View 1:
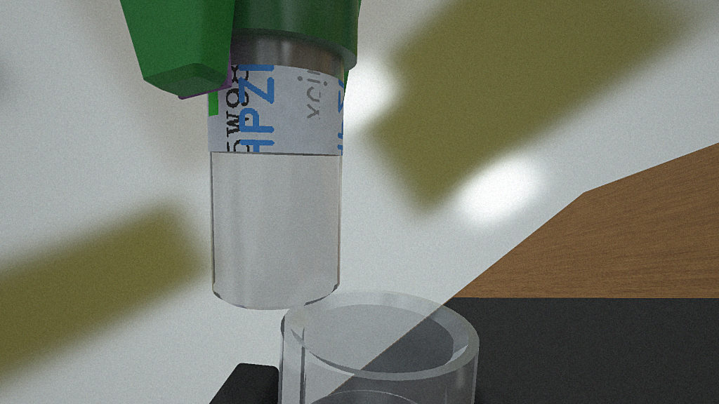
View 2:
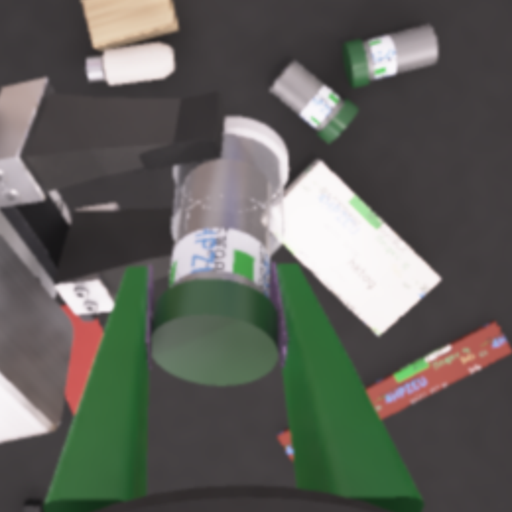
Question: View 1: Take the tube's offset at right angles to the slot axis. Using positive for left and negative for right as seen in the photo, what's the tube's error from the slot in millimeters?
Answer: +17.5 mm

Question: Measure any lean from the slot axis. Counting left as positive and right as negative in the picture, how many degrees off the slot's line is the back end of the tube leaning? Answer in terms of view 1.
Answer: 1.8°

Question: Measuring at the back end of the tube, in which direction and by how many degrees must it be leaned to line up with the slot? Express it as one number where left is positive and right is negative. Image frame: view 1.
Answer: -1.8°

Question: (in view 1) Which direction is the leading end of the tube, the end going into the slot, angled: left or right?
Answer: right

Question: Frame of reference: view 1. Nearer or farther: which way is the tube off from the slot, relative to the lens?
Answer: Farther
